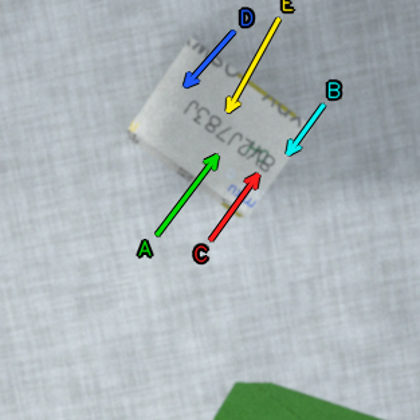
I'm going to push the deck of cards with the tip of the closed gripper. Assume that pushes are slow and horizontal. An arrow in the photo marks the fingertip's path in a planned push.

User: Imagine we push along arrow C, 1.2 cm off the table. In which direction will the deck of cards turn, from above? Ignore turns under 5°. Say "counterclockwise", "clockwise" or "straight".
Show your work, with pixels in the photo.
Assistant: The push goes from (211, 239) to (257, 175).
In the photo, it goes mostly up.
The center of mass is at (216, 132).
The push's line passes right of the center of mass.
Pushing up, right of the center of mass, turns it counterclockwise.
Answer: counterclockwise
